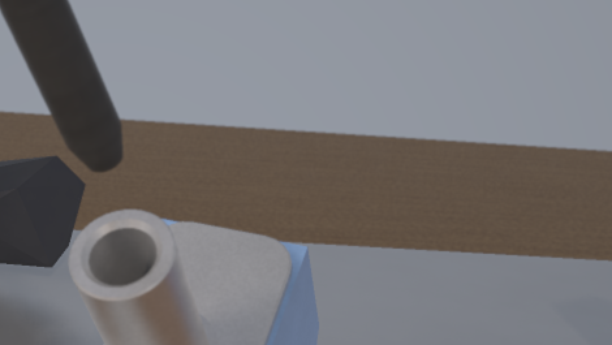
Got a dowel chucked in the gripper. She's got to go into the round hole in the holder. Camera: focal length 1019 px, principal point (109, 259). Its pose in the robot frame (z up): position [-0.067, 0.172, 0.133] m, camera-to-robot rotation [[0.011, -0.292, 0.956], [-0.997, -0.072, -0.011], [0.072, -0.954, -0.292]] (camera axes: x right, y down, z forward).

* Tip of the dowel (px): (105, 160)
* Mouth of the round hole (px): (121, 252)
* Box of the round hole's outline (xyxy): [87, 224, 155, 282]
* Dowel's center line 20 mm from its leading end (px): (60, 62)
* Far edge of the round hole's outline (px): (111, 227)
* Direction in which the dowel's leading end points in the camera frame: [0.34, 0.69, 0.64]
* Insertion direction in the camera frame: [0.24, 0.56, 0.80]
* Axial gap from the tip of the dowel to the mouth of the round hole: 19.1 mm
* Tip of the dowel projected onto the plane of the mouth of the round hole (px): (131, 227)

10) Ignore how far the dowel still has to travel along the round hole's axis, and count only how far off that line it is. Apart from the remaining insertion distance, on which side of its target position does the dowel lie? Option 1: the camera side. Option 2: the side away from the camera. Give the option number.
2

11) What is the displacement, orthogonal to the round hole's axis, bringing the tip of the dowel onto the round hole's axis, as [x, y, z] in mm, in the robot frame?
[-3.9, 1.5, -3.8]

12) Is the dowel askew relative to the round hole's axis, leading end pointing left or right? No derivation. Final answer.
Right

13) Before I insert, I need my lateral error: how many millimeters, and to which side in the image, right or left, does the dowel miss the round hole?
3.4 mm, right

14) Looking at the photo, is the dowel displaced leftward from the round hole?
No

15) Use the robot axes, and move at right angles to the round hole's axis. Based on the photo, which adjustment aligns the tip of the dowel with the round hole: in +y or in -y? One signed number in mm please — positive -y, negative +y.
-1.5

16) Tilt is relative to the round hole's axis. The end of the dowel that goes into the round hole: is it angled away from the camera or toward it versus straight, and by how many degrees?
Toward the camera, 13°

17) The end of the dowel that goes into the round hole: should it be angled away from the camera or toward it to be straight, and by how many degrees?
Away from the camera, 13°
